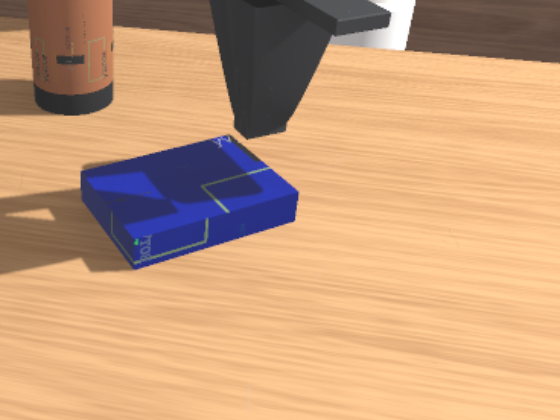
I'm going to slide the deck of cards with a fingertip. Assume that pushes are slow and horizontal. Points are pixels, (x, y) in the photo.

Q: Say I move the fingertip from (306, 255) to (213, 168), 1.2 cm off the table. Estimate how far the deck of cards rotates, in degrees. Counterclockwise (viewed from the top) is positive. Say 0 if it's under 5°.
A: 40
